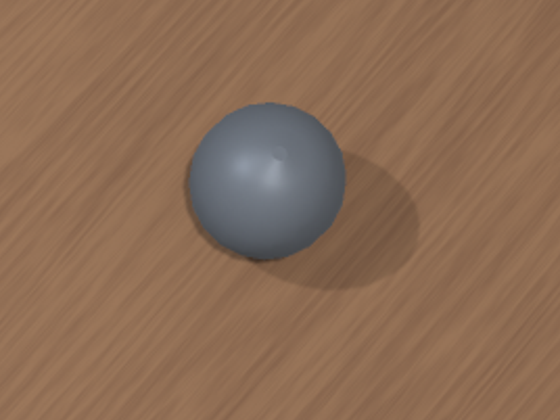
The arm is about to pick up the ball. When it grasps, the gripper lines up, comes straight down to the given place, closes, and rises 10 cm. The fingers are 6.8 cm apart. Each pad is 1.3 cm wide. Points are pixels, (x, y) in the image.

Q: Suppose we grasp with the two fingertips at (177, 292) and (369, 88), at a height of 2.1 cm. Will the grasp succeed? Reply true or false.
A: true
